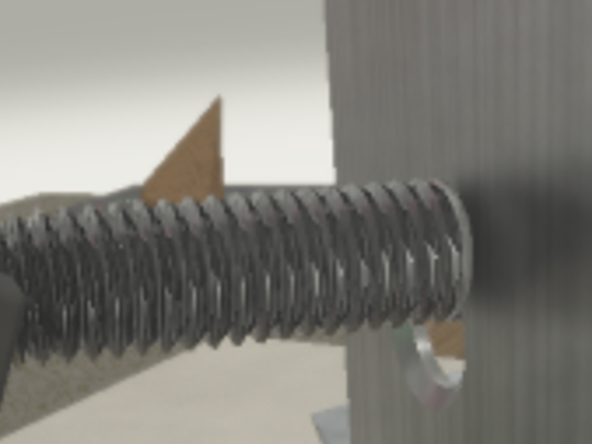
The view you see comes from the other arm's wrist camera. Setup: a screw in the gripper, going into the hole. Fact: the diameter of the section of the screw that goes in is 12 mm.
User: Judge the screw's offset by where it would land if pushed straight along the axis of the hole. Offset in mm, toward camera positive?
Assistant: 9 mm

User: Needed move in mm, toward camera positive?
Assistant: -9 mm

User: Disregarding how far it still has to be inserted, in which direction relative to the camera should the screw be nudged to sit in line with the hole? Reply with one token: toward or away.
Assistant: away

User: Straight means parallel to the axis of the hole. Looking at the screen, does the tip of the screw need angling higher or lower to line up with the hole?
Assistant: Higher

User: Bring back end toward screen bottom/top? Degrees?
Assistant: Toward screen bottom, 3°

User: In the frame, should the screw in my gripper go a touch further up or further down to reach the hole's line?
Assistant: down

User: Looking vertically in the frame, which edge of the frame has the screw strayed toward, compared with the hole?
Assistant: The top edge

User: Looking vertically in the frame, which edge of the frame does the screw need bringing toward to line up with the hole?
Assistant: The bottom edge
